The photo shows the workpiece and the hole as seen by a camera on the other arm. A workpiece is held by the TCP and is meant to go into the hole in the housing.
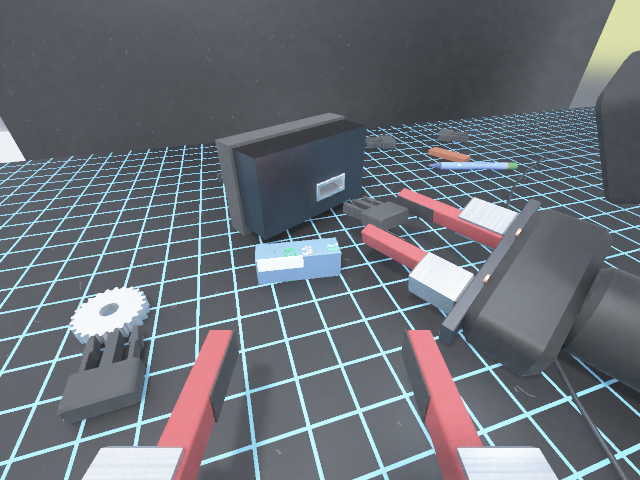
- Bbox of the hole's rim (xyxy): [320, 177, 343, 197]
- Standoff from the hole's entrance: 26.8 mm
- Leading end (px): (354,204)
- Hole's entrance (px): (331,187)
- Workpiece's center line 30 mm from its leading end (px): (386,217)

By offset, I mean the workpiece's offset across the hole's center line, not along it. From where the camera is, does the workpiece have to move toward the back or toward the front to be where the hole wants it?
back

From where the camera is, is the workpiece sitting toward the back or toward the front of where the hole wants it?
front
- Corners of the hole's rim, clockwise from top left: (320,187), (343,177), (342,187), (320,197)

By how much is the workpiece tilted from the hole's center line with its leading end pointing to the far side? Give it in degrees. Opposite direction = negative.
+8

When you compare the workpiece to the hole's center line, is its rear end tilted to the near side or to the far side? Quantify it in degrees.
Near side, 8°
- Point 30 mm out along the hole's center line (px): (362,200)
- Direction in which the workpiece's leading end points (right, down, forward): [-0.61, -0.36, 0.70]
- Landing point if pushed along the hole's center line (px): (327,192)
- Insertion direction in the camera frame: [-0.69, -0.41, 0.59]

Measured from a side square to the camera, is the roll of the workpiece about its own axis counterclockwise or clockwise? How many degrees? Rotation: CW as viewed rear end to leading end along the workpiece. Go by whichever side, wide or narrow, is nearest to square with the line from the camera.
Counterclockwise, 29°

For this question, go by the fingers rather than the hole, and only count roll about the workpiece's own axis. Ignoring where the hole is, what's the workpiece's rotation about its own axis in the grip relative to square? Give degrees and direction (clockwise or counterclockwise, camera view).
22° clockwise

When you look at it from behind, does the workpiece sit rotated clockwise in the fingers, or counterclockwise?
clockwise
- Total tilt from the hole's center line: 8°
